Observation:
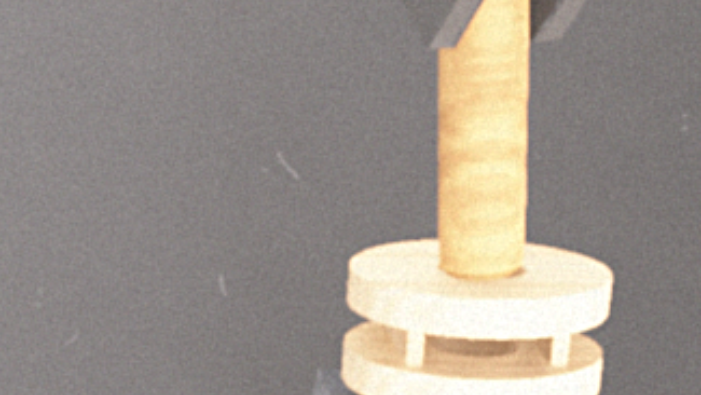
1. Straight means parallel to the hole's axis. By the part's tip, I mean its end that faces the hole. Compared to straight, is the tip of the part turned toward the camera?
No
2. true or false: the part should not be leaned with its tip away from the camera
true
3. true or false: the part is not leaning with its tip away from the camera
false
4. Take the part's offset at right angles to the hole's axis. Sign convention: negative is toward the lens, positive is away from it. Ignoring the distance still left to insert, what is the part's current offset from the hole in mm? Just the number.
-6.1
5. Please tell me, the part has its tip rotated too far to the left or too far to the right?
Too far to the right.
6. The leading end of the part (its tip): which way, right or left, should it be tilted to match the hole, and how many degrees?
Left, 4.6°
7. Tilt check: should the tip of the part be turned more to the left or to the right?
left
